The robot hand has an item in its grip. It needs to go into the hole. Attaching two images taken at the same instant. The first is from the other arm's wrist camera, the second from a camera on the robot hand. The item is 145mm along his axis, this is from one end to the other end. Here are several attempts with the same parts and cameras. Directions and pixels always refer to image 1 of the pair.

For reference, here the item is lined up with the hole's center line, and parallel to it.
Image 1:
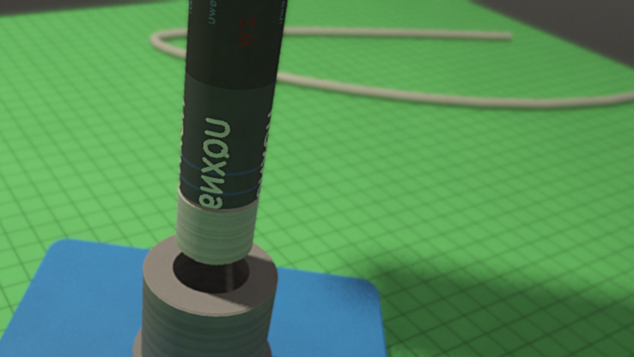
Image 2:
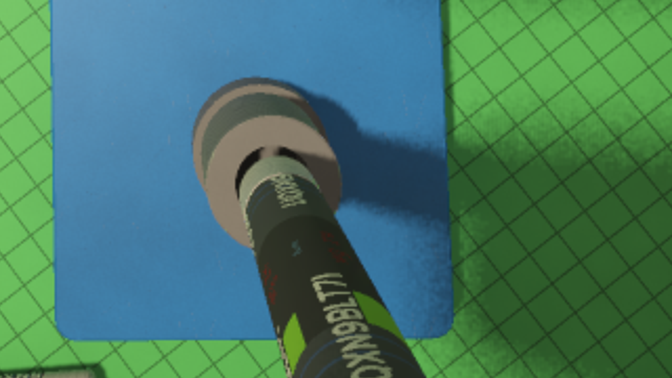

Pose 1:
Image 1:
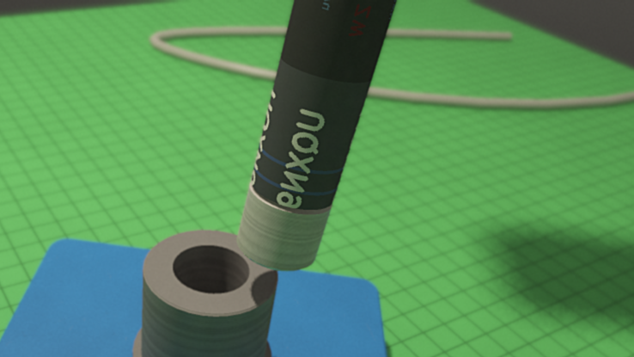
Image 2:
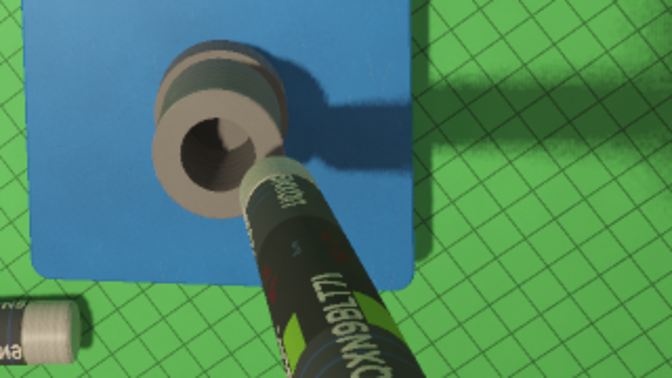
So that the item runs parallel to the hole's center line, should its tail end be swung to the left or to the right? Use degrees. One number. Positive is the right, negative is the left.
-5
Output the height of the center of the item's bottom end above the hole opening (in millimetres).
10.3 mm

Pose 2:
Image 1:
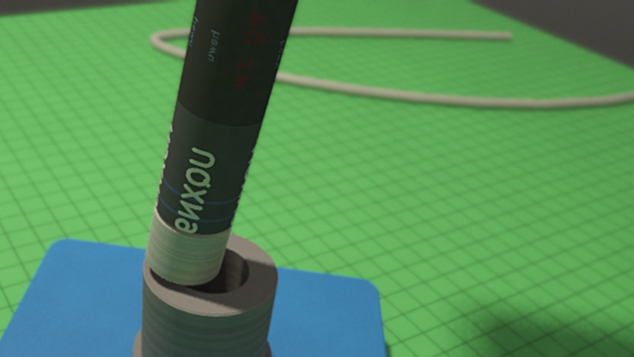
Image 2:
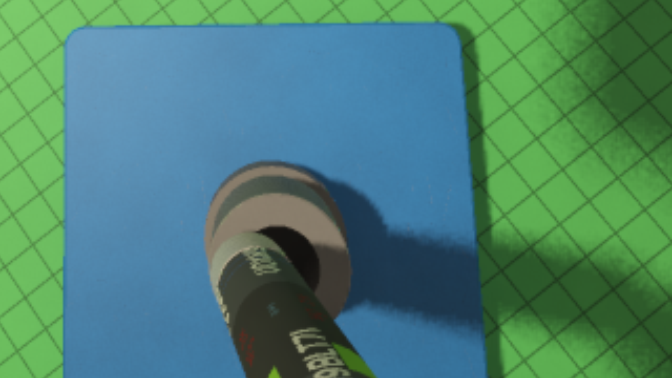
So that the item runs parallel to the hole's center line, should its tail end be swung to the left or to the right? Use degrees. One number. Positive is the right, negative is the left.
-8
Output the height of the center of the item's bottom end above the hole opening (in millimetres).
1.2 mm

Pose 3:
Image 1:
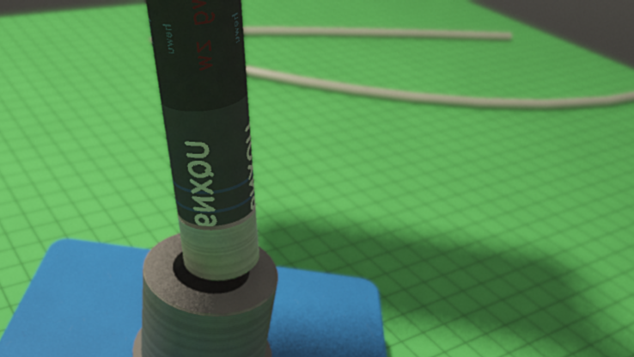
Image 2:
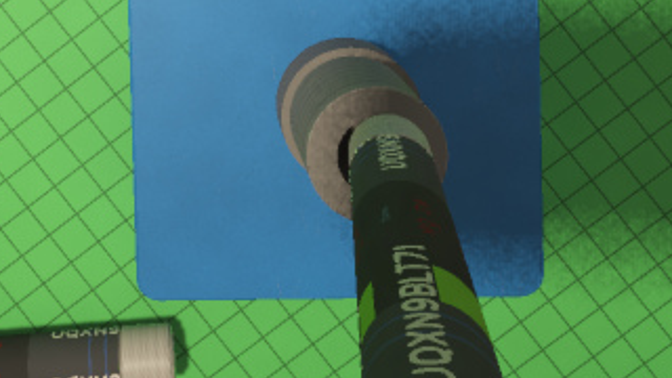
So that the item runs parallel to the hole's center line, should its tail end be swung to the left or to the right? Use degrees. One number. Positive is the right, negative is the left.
10
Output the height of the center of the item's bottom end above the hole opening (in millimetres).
1.5 mm

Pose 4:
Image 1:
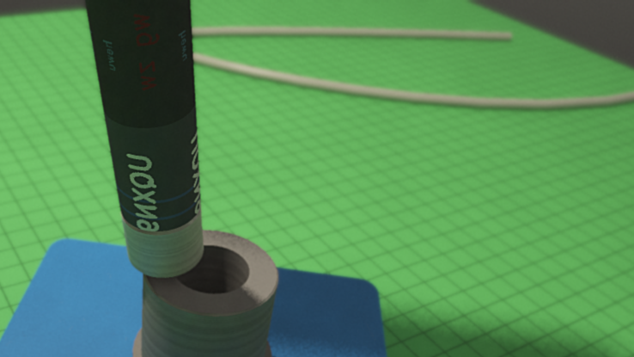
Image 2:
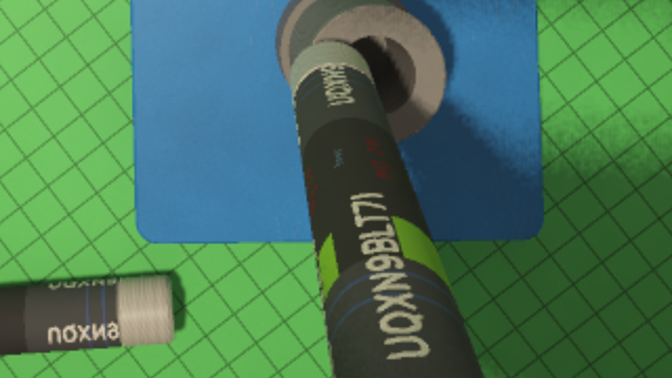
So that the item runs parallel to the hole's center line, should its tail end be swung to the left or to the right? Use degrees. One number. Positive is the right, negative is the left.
6
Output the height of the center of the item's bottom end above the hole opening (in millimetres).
2.4 mm

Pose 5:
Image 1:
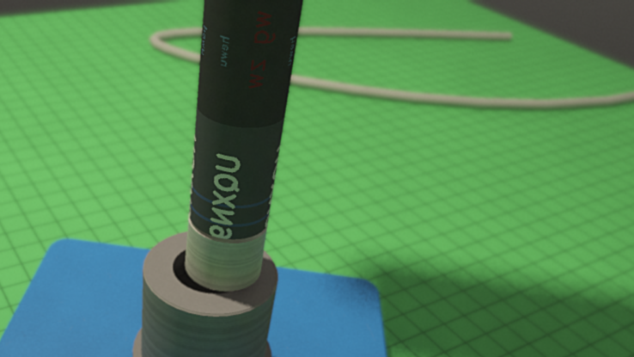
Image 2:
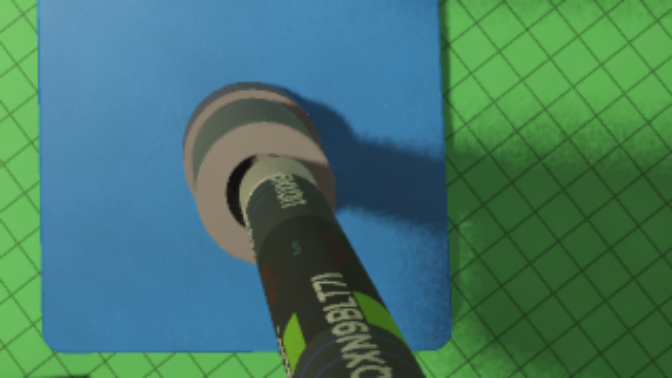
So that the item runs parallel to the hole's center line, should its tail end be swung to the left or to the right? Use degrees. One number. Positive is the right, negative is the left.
0
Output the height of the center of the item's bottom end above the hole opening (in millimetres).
0.1 mm
